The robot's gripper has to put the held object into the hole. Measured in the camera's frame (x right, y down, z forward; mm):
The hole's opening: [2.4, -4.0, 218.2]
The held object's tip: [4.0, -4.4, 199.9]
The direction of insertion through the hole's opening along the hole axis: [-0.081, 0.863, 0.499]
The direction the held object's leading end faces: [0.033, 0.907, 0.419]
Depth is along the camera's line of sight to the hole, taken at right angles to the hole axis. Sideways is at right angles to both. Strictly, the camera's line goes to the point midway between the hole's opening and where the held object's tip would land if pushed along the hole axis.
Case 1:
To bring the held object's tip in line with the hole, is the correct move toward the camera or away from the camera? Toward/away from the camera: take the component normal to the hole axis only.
away
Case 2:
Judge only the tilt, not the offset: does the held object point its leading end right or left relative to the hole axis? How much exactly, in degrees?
right, 7 degrees
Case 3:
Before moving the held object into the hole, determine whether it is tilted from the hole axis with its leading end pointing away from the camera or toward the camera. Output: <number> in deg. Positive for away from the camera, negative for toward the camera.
-5
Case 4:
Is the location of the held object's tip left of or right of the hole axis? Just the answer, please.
right
